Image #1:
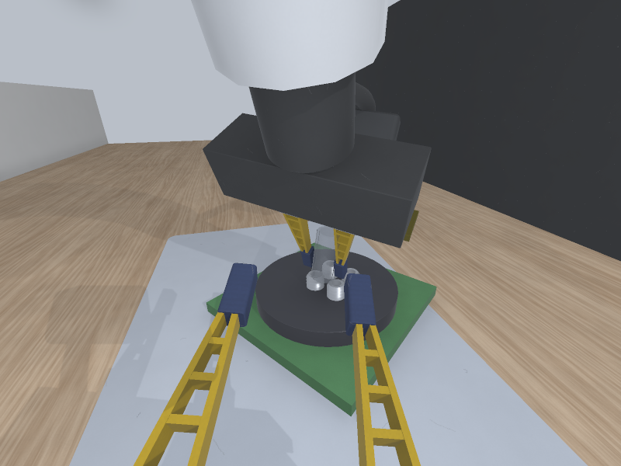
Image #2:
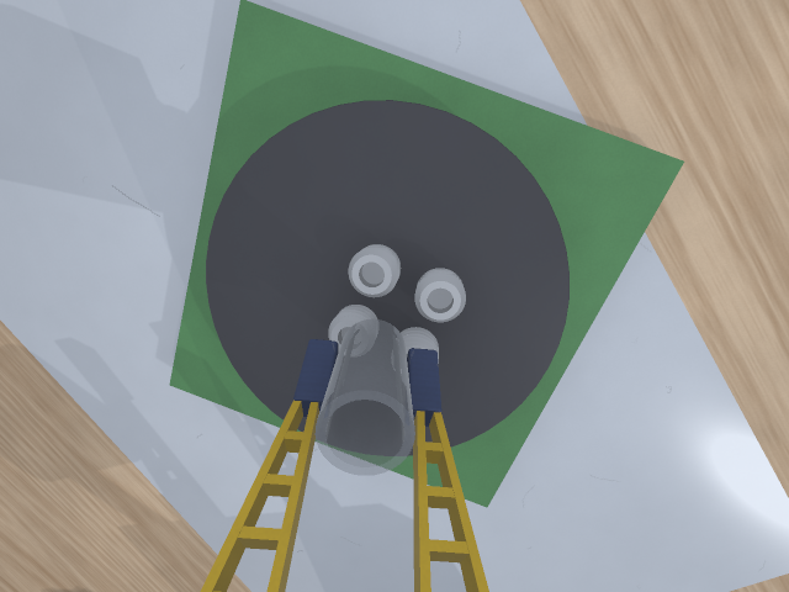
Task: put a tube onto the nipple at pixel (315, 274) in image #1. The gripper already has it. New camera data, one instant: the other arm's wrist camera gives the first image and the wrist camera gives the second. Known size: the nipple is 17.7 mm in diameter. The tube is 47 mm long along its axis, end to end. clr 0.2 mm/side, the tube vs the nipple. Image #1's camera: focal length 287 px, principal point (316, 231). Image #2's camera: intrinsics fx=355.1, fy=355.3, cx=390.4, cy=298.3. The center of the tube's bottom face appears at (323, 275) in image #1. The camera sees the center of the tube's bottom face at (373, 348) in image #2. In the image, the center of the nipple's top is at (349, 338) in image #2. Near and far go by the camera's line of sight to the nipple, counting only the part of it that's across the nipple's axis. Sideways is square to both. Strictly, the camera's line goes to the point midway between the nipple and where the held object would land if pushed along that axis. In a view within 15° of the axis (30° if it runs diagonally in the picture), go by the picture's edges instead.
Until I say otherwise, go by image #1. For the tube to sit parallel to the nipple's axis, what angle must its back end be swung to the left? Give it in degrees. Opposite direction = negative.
+7
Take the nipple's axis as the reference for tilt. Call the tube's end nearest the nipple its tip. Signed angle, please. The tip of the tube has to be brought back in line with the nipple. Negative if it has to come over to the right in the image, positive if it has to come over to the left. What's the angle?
-7°
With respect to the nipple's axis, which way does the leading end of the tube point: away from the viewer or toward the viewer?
away
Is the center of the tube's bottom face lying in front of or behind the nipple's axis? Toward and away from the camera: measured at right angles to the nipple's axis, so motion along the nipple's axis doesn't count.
in front
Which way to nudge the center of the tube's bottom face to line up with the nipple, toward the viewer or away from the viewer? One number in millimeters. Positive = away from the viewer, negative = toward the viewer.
+6
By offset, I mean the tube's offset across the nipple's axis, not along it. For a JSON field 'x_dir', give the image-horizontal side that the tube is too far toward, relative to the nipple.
right
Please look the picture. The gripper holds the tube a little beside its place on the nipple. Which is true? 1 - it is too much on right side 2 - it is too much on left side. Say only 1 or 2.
1
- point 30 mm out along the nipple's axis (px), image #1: (315, 246)
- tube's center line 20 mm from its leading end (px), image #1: (325, 258)
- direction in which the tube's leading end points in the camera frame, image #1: [-0.11, 0.88, 0.45]
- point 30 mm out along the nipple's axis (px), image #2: (325, 378)
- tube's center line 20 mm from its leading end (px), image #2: (370, 376)
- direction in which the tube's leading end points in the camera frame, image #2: [-0.01, -0.28, 0.96]
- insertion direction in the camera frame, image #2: [0.12, -0.27, 0.96]
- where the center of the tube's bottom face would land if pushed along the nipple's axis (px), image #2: (374, 347)
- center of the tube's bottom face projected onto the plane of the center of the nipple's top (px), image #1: (323, 277)
